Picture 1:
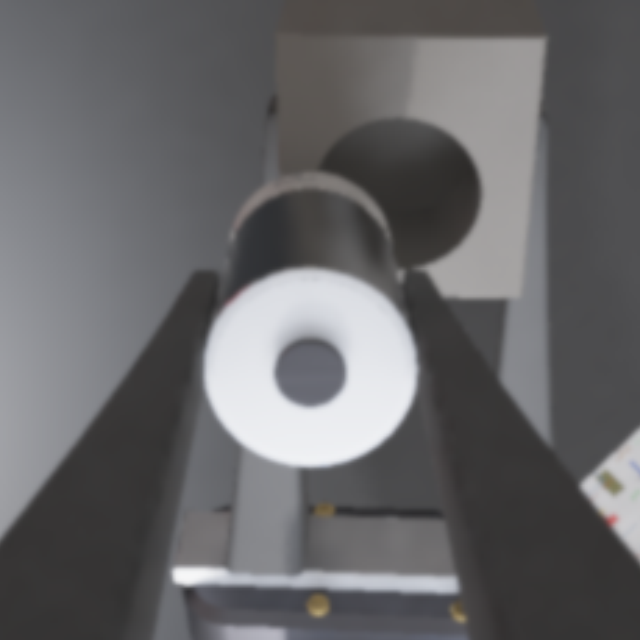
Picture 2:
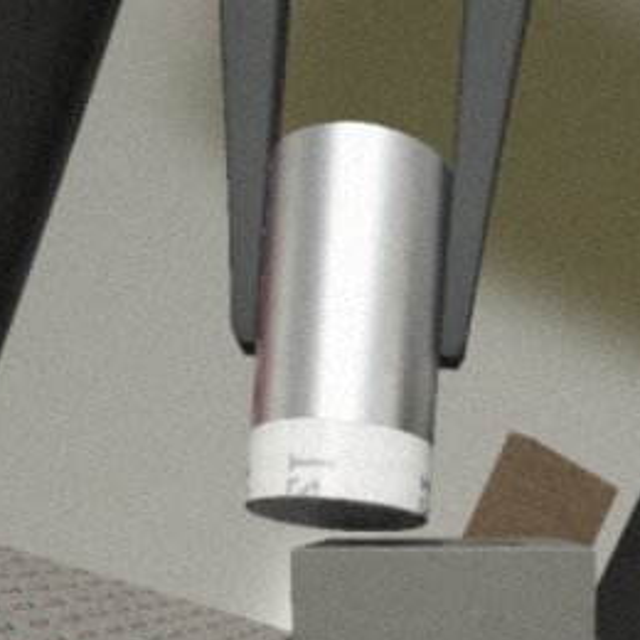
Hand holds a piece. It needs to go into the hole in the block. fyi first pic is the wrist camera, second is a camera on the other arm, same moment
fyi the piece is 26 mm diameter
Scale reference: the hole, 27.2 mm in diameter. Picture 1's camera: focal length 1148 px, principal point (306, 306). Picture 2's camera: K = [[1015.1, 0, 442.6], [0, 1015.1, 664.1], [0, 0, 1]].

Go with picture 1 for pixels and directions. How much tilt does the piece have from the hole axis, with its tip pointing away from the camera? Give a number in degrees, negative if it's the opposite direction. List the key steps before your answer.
If it were straight, the piece would be seen about 28° from end-on
It's seen about 17° from end-on
Its tail end leans 28 - 17 = 11° towards the camera, so its tip points away from the camera
So: +11
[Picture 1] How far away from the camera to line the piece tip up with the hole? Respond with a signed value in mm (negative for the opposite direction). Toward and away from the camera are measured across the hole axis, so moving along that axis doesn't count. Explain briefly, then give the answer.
Picture 1: tip at (310, 249), hole at (397, 197)
Picture 2: tip at (336, 517), hole at (435, 543)
Let g be the gap along the axis, d the offset away from picture 1's camera, and s the offset to the right in picture 1
s ≈ -13.4 mm
In picture 1 it looks 8.5 mm out along the axis: 0.43 g + 0.9 d + 0.08 s = 8.5
In picture 2 it looks 3.6 mm out along the axis: 1.0 g - 0.04 d = 3.6
Solving: g = 3.9 mm, d = 8.7 mm
So: -8.7
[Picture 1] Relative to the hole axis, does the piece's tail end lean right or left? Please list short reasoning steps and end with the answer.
Tip at (310, 249)
50 mm back along its center line: (310, 371)
If it were straight, that would be at (283, 438)
The difference has a component of 22.9 px right
At about 8.1 px/mm, that's 22.9 / 8.1 = 2.8 mm
Its tail end leans asin(2.8 / 50) = 3° that way, so its tip points left
So: right
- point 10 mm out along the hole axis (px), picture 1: (397, 225)
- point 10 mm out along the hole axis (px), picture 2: (435, 475)
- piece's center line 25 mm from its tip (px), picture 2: (349, 343)
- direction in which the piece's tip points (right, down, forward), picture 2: [-0.07, 1.00, -0.04]
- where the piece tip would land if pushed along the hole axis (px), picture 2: (337, 545)
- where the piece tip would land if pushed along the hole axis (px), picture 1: (311, 238)
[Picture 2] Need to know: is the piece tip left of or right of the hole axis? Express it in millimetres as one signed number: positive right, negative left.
-14.3
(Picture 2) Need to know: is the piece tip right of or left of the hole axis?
left
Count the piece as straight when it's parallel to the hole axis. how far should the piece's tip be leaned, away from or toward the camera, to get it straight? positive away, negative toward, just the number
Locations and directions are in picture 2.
+11°
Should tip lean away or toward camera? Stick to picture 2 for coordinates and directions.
away
